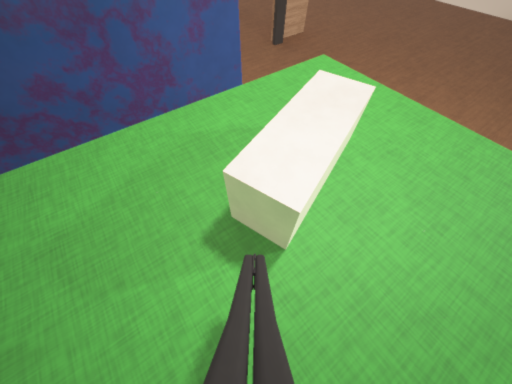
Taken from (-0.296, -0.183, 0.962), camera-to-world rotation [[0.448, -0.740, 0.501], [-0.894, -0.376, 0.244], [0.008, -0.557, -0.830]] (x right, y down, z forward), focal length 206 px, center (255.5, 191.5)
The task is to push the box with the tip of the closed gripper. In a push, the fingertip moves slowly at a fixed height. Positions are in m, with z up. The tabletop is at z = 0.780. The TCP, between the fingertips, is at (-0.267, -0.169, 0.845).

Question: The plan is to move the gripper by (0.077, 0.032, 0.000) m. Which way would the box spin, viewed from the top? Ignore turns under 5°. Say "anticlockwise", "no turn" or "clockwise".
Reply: clockwise
